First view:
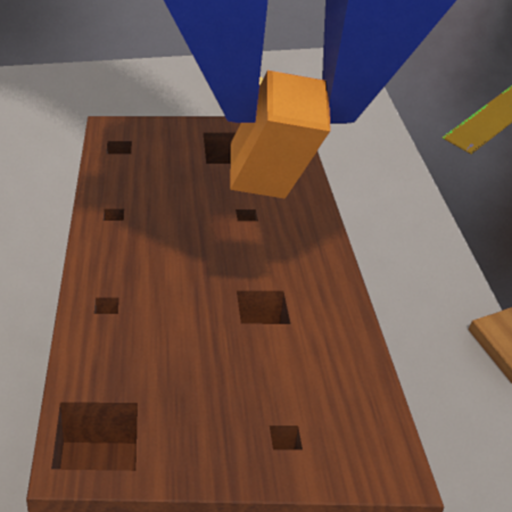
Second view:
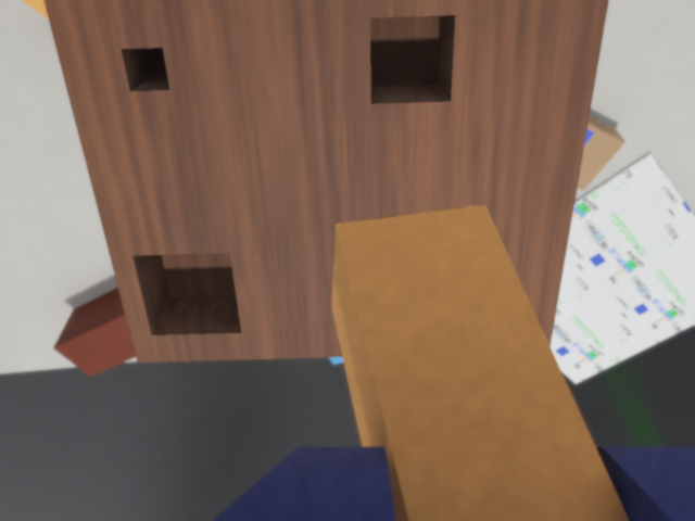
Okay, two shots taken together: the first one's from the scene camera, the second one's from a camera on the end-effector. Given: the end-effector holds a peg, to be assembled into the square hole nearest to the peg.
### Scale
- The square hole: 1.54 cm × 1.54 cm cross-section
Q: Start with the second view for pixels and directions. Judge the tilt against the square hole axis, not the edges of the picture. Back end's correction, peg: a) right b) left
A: b
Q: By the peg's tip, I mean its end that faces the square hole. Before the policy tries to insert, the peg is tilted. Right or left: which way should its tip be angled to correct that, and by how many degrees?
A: Right, 11 degrees
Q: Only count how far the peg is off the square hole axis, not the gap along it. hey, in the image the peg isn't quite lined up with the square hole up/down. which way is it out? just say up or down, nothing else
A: down
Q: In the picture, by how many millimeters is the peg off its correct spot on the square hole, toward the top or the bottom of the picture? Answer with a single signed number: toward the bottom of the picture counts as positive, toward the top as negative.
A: +10 mm
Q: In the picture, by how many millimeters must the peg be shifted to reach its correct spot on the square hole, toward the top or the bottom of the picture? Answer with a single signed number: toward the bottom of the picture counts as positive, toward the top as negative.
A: -10 mm
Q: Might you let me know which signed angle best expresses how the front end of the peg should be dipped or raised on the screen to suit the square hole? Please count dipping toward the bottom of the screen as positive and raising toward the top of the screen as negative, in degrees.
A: +26°
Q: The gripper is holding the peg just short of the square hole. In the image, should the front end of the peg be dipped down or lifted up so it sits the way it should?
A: down
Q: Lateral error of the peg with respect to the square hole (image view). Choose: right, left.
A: Left
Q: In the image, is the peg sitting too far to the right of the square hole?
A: No
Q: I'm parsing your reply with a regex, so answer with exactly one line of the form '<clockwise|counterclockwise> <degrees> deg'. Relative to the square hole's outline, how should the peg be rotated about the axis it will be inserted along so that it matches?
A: counterclockwise 2 deg
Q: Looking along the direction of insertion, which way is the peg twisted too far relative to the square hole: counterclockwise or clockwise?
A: clockwise
